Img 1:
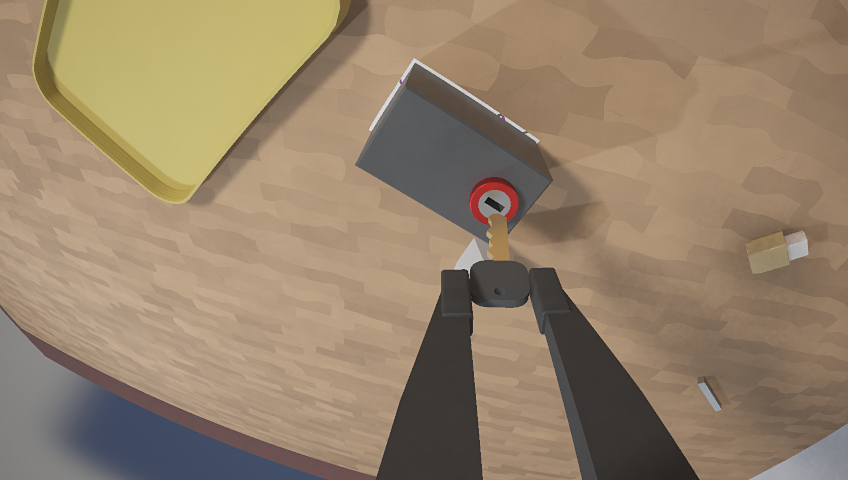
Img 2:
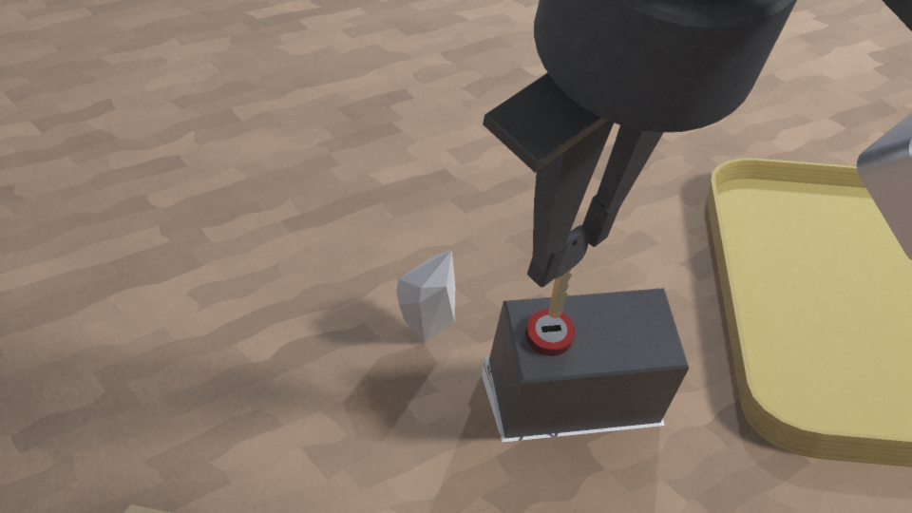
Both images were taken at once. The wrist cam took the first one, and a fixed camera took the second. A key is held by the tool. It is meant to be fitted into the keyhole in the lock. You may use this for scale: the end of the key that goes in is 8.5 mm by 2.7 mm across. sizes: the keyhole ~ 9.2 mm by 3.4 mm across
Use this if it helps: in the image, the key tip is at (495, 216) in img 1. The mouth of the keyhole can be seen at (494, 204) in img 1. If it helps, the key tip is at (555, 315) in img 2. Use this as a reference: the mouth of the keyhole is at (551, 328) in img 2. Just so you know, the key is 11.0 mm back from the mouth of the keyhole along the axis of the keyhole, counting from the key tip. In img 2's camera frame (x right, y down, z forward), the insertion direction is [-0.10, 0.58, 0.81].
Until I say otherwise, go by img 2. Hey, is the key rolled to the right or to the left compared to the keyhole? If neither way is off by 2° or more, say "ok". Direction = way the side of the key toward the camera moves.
Right
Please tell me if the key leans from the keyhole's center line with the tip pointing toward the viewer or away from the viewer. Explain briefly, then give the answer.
If it were straight, the key would be seen about 34° from end-on
It's seen about 39° from end-on
Its tail end leans 39 - 34 = 5° away from the viewer, so its tip points toward the viewer
Answer: Toward
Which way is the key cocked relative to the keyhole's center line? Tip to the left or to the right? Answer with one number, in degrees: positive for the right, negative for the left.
4
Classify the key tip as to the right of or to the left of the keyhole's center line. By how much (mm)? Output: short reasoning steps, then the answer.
Tip at (555, 315), keyhole at (551, 328)
Gap along the axis ≈ 11.0 mm
Pushed straight in, it lands at (551, 328)
Its miss has a component of 0.4 px to the right
Scale that way ≈ 2.21 px/mm
Offset = 0.4 / 2.21 = 0.2 mm
Answer: 0.2 mm right
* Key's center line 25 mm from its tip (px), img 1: (497, 252)
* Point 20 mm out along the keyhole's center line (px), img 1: (497, 226)
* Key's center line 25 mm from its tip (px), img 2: (563, 279)
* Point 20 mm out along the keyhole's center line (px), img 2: (558, 304)
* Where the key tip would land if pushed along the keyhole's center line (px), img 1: (494, 204)
